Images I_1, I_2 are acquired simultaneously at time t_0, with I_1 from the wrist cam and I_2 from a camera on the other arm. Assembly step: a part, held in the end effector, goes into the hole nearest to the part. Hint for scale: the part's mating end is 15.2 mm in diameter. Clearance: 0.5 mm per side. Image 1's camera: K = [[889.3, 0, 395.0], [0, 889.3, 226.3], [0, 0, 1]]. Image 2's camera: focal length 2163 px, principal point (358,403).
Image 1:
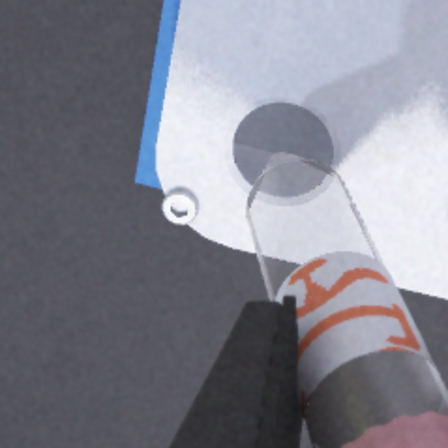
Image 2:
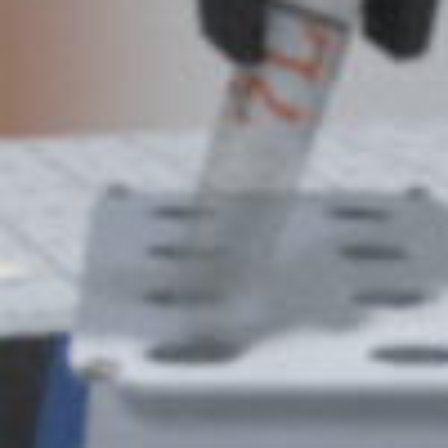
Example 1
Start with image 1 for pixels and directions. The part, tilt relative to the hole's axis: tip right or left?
left
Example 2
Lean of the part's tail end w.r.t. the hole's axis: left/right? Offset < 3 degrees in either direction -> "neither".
right
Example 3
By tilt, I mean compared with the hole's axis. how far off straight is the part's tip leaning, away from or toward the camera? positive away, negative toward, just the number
-1.8°
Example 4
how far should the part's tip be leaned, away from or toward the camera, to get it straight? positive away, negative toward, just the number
+1.8°
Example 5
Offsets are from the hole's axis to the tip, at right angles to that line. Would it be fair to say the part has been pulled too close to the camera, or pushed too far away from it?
pushed
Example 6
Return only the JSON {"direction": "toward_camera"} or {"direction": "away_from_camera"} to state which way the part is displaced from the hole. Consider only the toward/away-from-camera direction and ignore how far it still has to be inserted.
{"direction": "away_from_camera"}
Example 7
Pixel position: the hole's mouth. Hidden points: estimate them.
(282,153)
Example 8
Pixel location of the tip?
(281,162)
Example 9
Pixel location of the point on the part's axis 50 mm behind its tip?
(362,372)
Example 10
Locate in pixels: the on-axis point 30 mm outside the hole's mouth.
(255,235)
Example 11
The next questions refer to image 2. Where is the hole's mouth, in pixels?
(191,350)
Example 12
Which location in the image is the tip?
(192,341)
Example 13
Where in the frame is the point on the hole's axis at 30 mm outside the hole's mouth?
(191,166)
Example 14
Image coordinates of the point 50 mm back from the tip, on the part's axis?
(294,47)
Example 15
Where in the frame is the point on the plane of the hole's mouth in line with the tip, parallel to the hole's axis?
(192,351)
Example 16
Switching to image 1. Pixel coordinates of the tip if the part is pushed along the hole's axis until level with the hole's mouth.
(282,158)
